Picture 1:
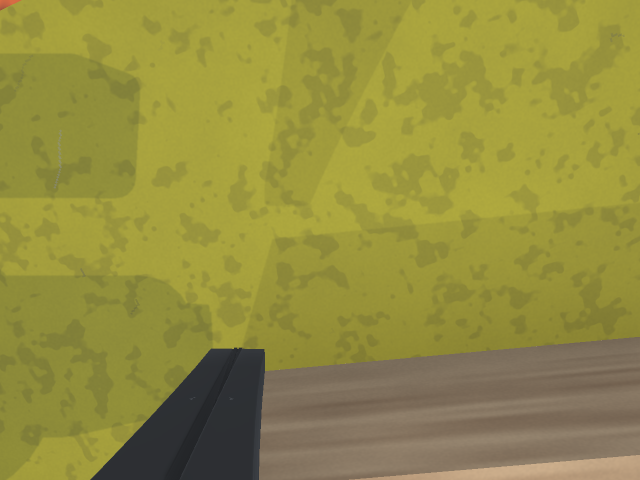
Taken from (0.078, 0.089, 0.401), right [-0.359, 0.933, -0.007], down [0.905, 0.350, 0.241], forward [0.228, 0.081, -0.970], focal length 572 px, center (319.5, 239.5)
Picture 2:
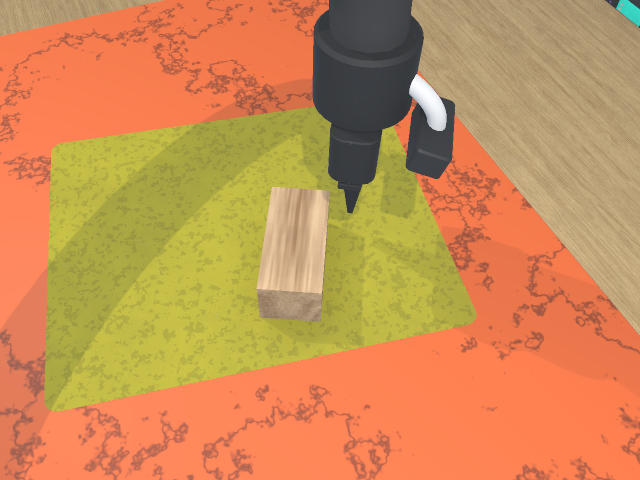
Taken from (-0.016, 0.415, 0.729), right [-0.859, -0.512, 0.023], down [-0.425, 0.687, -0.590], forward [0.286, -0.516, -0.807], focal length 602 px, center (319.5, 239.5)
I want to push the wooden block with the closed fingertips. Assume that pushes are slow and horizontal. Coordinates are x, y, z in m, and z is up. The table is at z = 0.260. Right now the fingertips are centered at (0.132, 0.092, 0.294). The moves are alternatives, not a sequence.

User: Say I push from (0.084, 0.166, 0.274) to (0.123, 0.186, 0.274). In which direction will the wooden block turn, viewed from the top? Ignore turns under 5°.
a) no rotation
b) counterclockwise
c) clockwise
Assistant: c

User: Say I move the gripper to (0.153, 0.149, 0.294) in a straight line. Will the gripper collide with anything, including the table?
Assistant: Yes

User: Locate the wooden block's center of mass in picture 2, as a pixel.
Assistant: (295, 252)

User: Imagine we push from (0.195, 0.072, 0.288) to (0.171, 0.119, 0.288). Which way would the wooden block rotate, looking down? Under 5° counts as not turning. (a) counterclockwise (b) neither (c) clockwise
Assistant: b

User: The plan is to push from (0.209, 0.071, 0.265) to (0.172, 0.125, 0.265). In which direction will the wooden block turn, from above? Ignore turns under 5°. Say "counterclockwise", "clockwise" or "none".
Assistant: none

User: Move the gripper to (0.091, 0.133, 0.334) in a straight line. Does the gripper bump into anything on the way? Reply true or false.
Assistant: false
